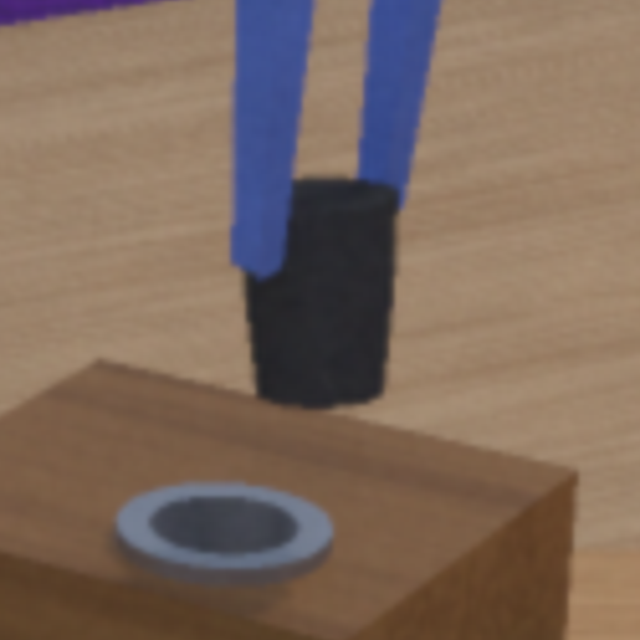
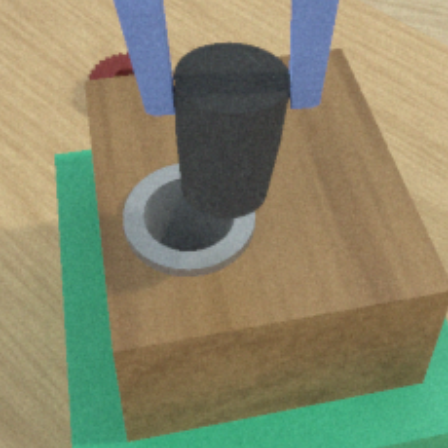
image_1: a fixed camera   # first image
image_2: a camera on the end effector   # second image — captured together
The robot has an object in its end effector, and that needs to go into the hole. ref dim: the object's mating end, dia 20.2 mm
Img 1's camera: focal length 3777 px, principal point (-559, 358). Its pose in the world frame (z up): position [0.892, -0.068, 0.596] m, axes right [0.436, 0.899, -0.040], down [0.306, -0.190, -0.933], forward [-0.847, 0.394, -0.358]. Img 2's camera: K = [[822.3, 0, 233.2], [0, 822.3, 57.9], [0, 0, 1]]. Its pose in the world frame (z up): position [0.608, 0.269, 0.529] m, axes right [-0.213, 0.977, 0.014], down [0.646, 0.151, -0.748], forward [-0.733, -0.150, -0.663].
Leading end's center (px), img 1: (320, 391)
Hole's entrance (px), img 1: (224, 524)
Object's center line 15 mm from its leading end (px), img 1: (319, 286)
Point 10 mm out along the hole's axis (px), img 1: (226, 459)
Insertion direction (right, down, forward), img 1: [0.04, 0.93, 0.36]
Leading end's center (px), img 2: (224, 186)
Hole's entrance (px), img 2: (189, 212)
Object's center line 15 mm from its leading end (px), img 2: (228, 130)
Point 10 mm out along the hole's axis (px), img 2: (188, 184)
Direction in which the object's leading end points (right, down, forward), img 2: [-0.06, 0.81, 0.58]
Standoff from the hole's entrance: 21 mm
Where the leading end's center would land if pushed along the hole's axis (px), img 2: (223, 248)
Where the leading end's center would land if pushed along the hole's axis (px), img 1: (313, 528)
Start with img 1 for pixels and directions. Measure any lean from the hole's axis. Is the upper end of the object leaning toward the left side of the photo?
Yes
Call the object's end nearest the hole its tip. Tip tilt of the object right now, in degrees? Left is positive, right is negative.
-3.0°
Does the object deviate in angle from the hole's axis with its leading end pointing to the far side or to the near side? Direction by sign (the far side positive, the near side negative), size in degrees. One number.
-5.9
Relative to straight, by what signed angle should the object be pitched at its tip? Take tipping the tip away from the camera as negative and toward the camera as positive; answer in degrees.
-5.9°
